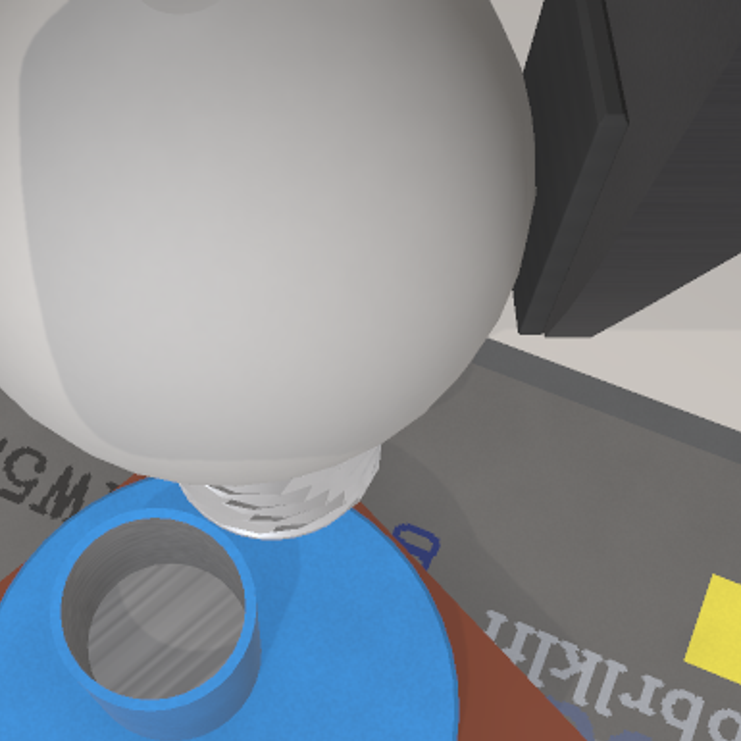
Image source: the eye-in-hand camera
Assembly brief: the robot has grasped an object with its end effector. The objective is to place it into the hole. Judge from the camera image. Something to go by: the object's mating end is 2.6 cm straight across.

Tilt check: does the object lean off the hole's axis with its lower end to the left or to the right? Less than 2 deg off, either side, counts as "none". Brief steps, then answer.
Lower end at [274, 441]
50 mm back along its center line: [232, 220]
If it were straight, that would be at [266, 224]
The difference has a component of 32.6 px to the left
At about 12.18 px/mm, that's 32.6 / 12.18 = 2.7 mm
Its top leans asin(2.7 / 50) = 3° that way, so its lower end points to the right
Answer: right

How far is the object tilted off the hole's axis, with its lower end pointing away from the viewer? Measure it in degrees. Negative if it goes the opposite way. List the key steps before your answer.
If it were straight, the object would be seen about 21° from end-on
It's seen about 22° from end-on
Its top leans 22 - 21 = 1° away from the viewer, so its lower end points toward the viewer
Answer: -1

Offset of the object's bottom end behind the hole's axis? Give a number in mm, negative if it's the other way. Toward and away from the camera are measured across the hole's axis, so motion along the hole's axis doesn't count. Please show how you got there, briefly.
Lower end at [274, 441], hole at [152, 606]
Gap along the axis ≈ 38.1 mm
Pushed straight in, it lands at [277, 533]
Its miss has a component of 44.7 px away from the viewer
Scale that way ≈ 6.55 px/mm
Offset = 44.7 / 6.55 = 6.8 mm
Answer: 6.8

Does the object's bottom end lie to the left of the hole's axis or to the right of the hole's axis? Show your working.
Lower end at [274, 441], hole at [152, 606]
Gap along the axis ≈ 38.1 mm
Pushed straight in, it lands at [277, 533]
Its miss has a component of 137.4 px to the right
Scale that way ≈ 6.77 px/mm
Offset = 137.4 / 6.77 = 20.3 mm
Answer: right

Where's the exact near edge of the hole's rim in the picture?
[170, 697]

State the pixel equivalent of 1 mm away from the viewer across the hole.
6.7

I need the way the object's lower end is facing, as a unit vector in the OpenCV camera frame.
[0.11, 0.35, 0.93]

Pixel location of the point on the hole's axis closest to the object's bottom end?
[118, 531]
